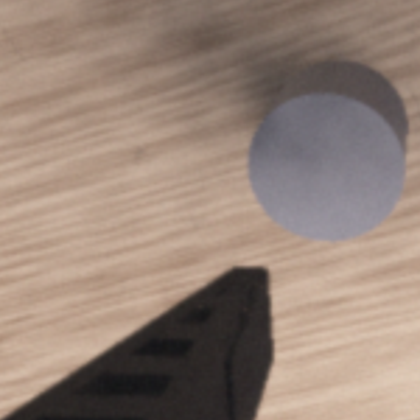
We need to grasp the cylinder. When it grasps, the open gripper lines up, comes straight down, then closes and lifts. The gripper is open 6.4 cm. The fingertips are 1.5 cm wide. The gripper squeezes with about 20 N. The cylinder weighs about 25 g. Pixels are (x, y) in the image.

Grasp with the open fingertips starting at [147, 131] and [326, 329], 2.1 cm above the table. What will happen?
The fingers miss it, and close on air.
